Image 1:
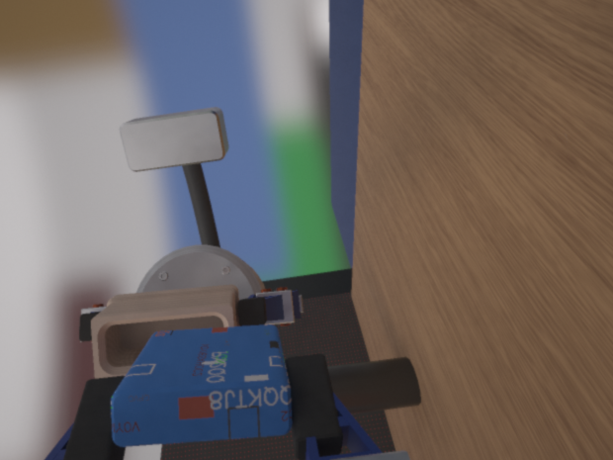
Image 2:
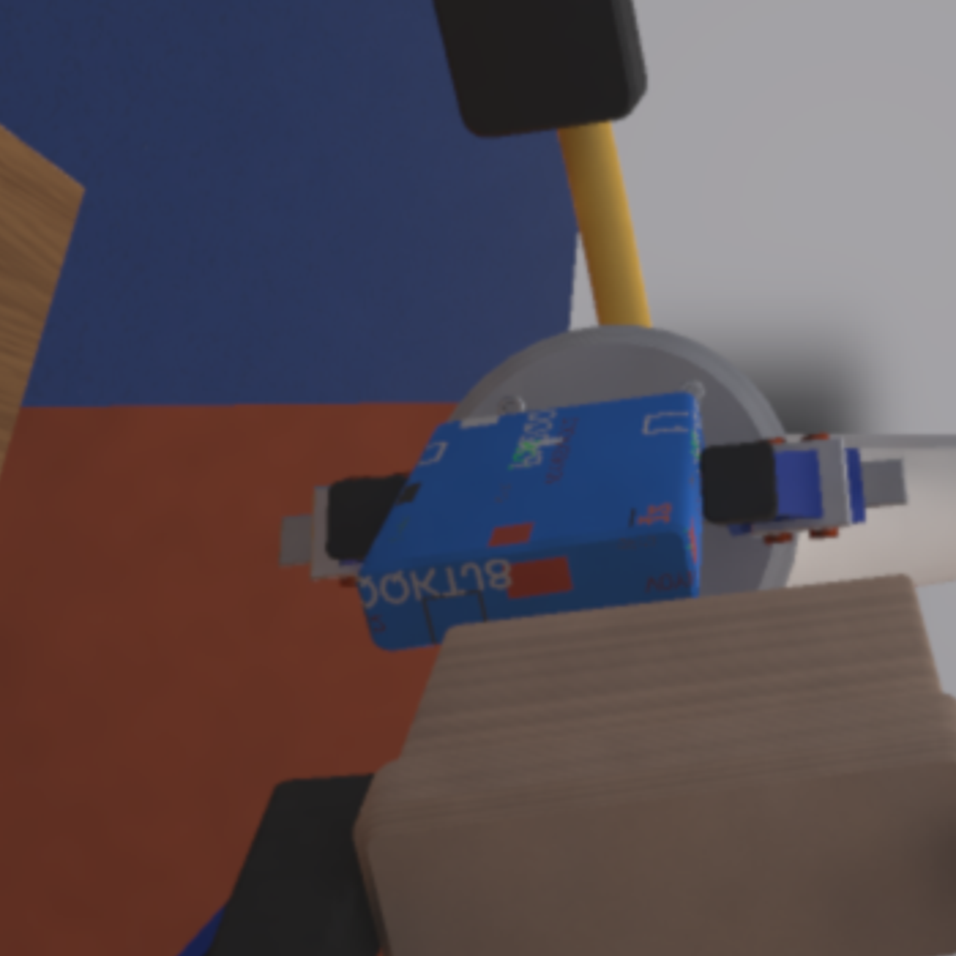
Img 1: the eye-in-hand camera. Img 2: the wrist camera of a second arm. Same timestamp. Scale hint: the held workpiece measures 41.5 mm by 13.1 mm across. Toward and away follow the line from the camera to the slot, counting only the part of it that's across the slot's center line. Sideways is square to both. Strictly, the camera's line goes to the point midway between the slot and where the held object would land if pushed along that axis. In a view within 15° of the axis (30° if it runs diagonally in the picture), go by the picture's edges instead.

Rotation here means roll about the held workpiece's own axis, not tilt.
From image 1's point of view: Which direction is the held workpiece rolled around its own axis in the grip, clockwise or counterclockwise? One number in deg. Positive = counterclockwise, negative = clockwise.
-3
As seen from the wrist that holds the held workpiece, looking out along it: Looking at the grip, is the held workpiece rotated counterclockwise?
no
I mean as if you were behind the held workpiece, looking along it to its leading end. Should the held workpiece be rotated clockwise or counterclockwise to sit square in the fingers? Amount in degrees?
counterclockwise, 3 degrees
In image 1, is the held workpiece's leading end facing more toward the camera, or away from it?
away
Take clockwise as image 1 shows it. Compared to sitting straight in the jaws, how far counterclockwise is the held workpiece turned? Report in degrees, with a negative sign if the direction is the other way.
-3
